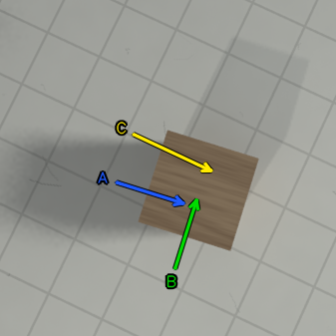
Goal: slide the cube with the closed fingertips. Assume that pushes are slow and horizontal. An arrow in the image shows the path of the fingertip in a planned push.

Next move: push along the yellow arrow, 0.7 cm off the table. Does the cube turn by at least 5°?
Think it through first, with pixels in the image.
The push goes from (133, 134) to (210, 170).
In the image, it goes mostly right.
The center of mass is at (200, 188).
The push's line passes above the center of mass.
Pushing right, above the center of mass, turns it clockwise.
Answer: Yes.
